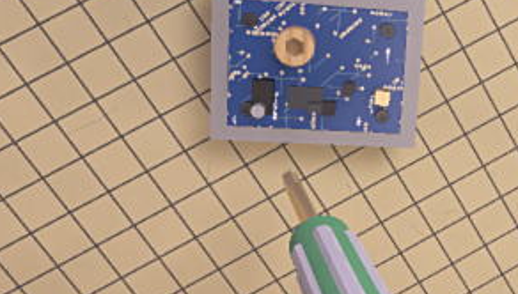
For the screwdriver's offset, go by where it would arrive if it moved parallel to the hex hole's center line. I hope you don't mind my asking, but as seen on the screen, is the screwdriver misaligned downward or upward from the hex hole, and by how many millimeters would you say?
Downward, 31.9 mm
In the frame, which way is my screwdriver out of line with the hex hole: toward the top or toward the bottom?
bottom
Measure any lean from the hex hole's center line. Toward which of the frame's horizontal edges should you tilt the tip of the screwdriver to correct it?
Toward the bottom edge
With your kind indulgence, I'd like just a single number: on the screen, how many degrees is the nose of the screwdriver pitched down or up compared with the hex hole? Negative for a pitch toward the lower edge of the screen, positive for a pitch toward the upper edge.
+2°
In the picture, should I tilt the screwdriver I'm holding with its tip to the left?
No
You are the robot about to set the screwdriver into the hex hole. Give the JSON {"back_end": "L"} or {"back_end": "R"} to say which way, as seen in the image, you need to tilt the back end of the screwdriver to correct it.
{"back_end": "L"}
